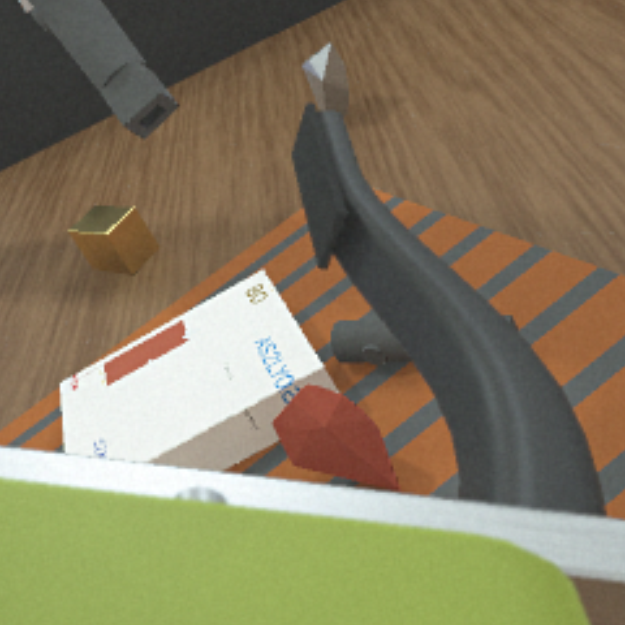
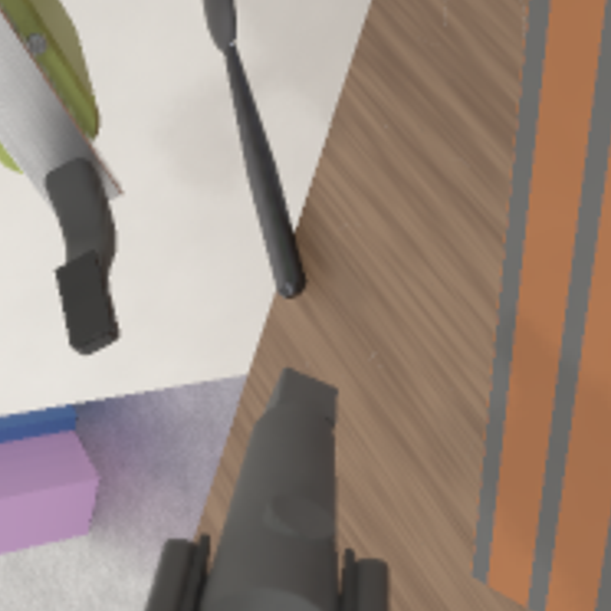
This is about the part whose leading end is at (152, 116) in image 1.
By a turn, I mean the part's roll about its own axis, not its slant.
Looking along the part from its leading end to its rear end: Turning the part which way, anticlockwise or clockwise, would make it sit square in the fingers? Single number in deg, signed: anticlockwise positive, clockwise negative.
-18.1
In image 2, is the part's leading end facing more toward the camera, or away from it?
away
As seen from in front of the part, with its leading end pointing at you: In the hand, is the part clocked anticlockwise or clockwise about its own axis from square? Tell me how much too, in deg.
18.1° anticlockwise
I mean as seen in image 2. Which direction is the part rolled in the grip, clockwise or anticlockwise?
clockwise
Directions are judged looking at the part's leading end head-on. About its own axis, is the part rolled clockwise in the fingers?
no
